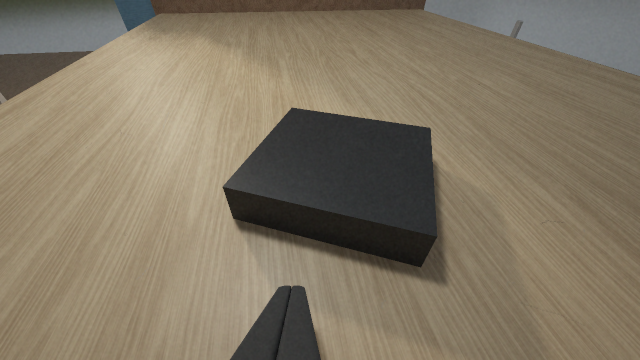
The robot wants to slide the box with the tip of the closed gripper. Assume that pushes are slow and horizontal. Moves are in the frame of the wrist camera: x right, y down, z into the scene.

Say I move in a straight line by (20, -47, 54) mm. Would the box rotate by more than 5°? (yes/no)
no

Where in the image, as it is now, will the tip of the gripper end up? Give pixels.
(334, 175)

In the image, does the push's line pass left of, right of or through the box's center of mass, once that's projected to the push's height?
Through it
